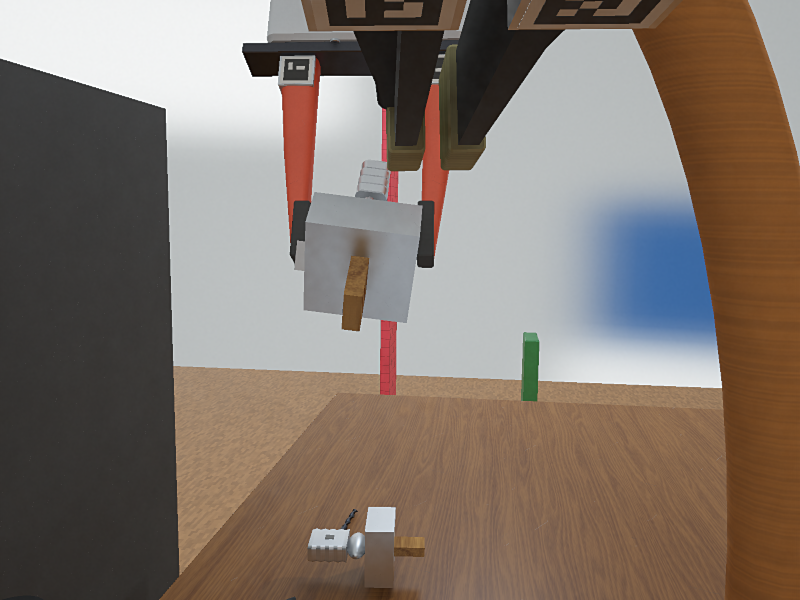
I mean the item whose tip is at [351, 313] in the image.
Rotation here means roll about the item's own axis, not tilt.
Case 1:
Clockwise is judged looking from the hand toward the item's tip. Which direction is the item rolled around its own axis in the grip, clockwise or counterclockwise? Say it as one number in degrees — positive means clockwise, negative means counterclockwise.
-8

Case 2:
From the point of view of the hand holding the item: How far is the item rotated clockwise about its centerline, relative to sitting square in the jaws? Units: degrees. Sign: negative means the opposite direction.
-8
